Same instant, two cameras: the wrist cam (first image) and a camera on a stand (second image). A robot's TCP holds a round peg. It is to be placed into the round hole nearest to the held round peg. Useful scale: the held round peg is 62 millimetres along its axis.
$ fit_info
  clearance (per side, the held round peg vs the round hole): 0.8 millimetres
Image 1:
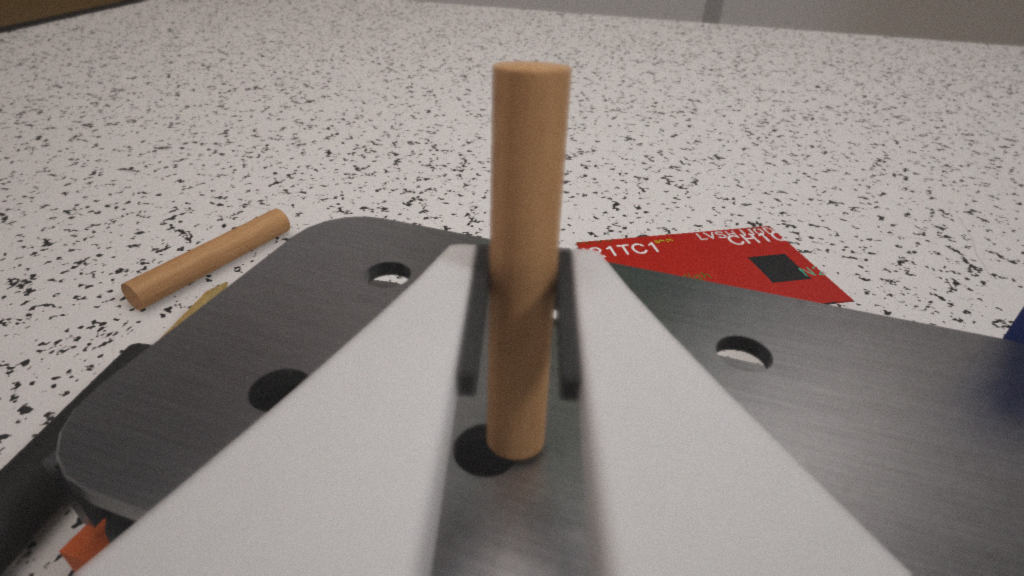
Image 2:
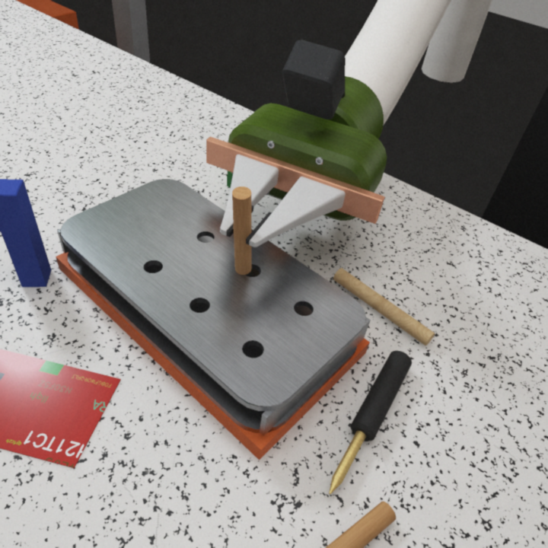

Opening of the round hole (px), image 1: (486, 449)
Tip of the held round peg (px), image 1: (515, 438)
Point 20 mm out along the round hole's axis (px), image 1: (486, 364)
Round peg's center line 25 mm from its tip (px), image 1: (520, 316)
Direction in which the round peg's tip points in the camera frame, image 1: [-0.03, 0.89, 0.46]
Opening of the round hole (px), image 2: (251, 270)
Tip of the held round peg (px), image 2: (243, 268)
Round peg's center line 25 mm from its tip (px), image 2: (242, 241)
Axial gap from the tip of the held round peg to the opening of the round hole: 0.8 mm
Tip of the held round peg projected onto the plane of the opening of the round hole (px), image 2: (243, 269)
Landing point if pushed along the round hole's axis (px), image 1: (515, 442)

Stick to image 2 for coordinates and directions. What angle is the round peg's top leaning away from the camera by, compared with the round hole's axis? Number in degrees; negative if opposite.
-7

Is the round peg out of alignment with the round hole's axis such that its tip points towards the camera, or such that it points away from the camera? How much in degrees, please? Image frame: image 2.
7° away

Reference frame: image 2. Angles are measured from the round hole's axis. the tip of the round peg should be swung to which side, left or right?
left
